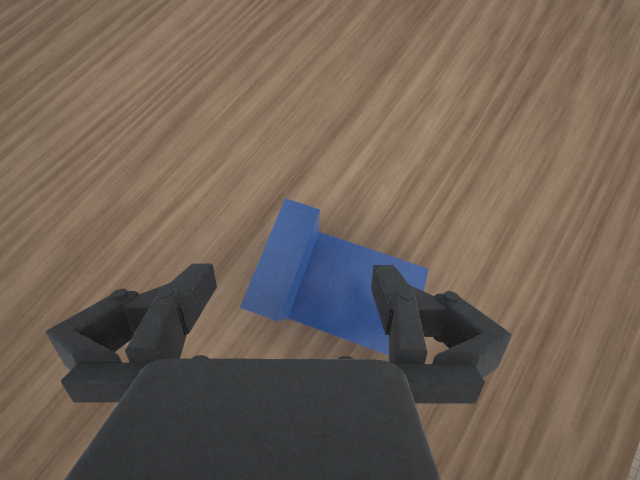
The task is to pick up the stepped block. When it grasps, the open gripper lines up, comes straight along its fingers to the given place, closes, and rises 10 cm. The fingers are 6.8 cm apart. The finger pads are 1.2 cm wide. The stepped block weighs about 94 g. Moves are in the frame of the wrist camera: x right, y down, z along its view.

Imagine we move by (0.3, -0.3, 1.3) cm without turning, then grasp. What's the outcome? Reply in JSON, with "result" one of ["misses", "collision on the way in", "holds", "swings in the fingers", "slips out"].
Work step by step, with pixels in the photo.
Open fingertips: (232, 266) and (373, 267)
Their height above the table: 4.0 cm
Way in: clear.
The fingers overlap it by 2.1 cm from their tips.
Width at the pads: 2.2 cm
Once gripped, the pads press on it head-on.
Weight: about 94 g
Center of mass: (328, 281)
The pads can hold that.
Answer: {"result": "holds"}

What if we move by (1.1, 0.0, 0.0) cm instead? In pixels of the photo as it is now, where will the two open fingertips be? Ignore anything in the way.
(241, 275) and (398, 276)

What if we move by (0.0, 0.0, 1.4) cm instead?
(226, 271) and (366, 272)

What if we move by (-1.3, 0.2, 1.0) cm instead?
(196, 276) and (340, 277)

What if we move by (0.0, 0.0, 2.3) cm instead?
(233, 269) and (363, 270)
